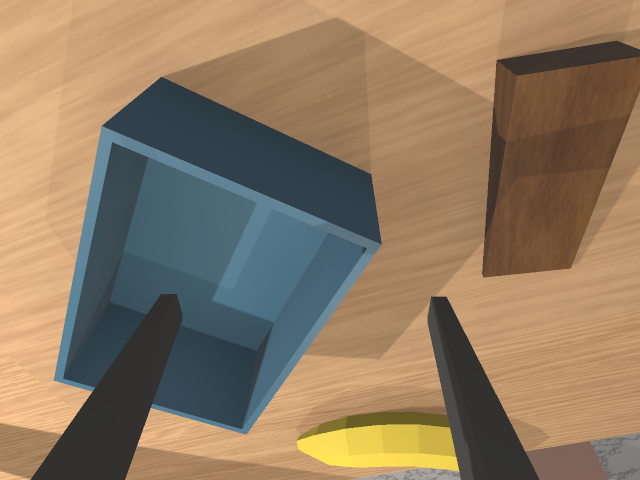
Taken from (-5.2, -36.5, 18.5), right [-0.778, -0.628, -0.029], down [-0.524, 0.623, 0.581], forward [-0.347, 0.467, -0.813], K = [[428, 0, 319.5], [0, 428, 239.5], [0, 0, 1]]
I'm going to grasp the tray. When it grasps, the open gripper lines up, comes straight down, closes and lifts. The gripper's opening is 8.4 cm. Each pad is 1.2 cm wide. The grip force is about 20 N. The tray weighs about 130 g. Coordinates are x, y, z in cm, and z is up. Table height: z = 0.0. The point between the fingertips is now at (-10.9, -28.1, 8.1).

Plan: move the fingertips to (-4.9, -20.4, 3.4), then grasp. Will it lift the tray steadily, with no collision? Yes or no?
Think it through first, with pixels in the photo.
Open fingertips: (14, 262) and (193, 263)
Their height above the table: 3.4 cm
Way in: clear.
The fingers overlap it by 2.3 cm from their tips.
Width at the pads: 1.1 cm
Once gripped, the pads press on it head-on.
Weight: about 130 g
Center of mass: (212, 270), 5.0 cm horizontally from the middle of where it's gripped
The pads can hold that.
Answer: Yes

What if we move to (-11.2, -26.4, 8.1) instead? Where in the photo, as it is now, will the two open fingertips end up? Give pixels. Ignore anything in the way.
(162, 333) and (397, 336)

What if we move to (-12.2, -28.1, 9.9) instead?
(199, 363) and (468, 367)

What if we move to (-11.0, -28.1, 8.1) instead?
(180, 305) and (430, 307)

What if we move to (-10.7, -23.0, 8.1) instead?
(112, 372) and (326, 375)

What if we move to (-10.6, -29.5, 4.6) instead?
(216, 215) and (434, 216)

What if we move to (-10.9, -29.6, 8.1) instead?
(201, 279) and (463, 281)

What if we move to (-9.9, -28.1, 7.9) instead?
(154, 285) and (406, 287)
